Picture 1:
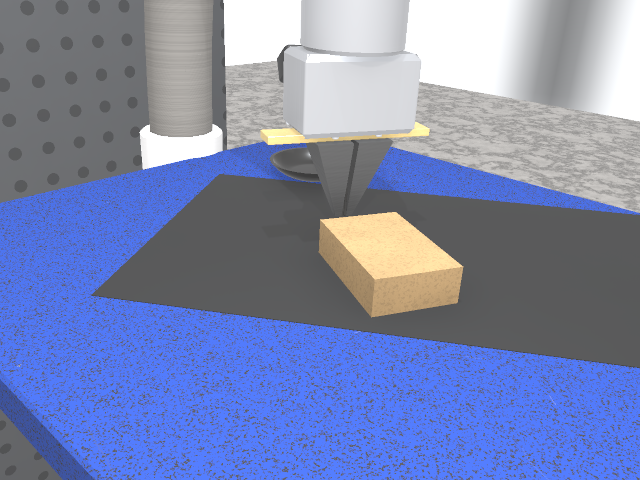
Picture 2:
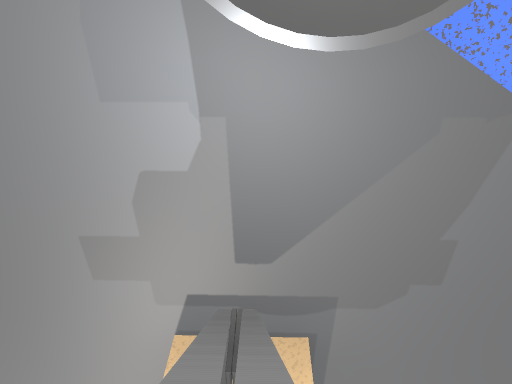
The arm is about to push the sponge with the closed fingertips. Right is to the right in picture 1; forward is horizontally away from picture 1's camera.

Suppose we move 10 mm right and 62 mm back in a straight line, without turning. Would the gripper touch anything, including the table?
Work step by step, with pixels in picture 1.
Path of the gripper's tip: [342, 214] to [358, 249]
Height above the table: 14 mm to 14 mm
After 27 mm, a finger hits the sponge at [342, 217].
Answer: Yes
